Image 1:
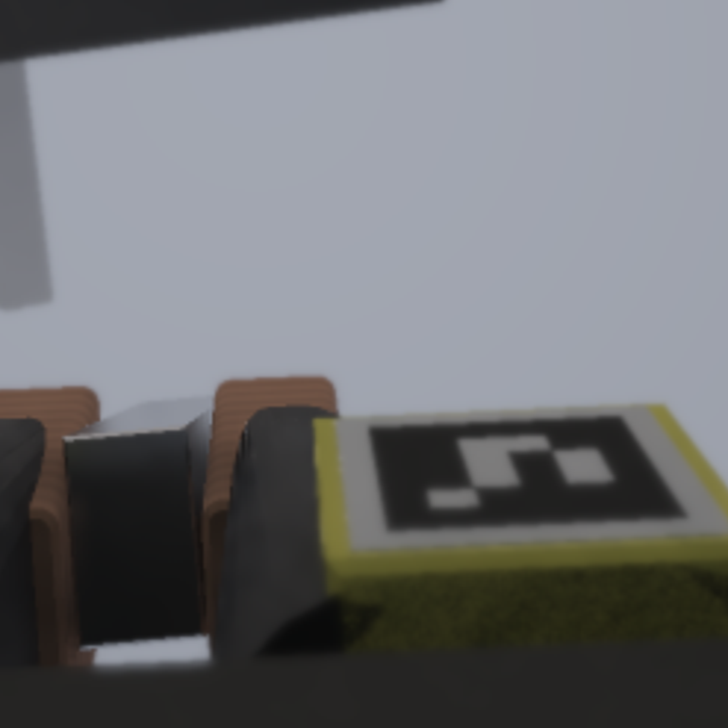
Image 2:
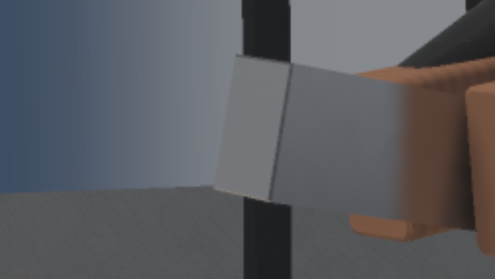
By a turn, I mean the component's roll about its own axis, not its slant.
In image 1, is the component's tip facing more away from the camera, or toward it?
away
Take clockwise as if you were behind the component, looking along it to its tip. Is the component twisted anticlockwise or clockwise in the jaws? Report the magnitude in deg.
anticlockwise, 3 deg
